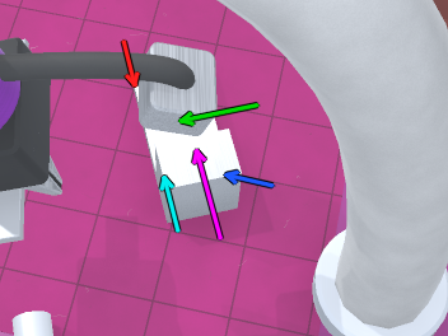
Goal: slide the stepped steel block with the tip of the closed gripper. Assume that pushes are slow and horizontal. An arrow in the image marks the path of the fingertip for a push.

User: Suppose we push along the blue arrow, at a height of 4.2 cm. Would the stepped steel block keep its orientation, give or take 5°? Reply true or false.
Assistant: false
